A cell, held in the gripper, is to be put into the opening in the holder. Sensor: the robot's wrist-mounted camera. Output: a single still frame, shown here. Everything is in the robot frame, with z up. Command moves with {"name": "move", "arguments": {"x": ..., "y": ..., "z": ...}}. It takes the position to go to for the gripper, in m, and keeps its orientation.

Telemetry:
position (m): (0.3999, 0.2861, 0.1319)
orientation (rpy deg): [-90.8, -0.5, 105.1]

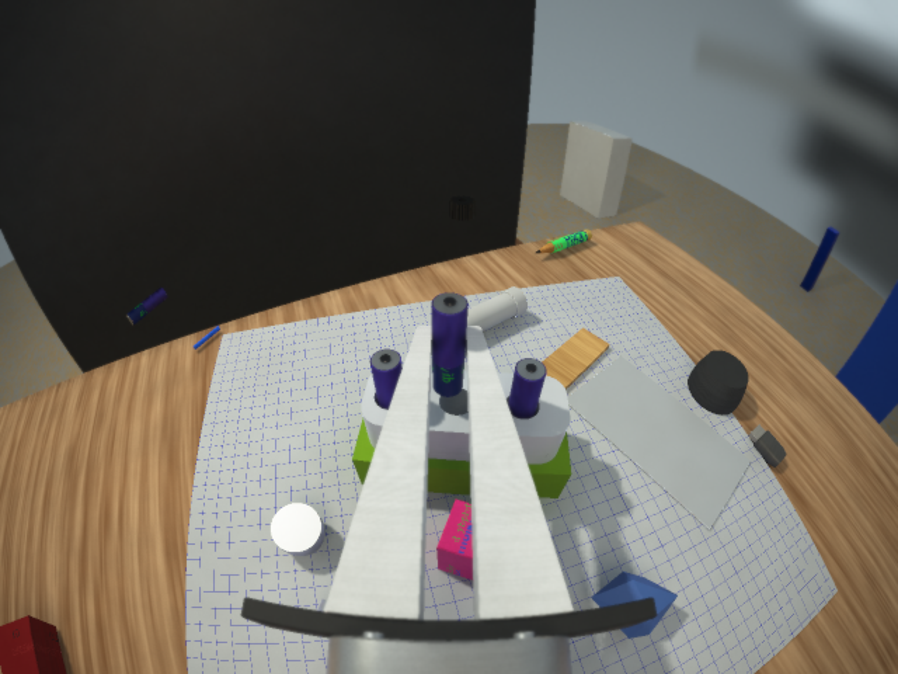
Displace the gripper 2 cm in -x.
{"name": "move", "arguments": {"x": 0.3799, "y": 0.2861, "z": 0.1319}}
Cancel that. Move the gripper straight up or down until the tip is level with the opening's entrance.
{"name": "move", "arguments": {"x": 0.3999, "y": 0.2861, "z": 0.1226}}
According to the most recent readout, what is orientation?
[-90.8, -0.5, 105.1]
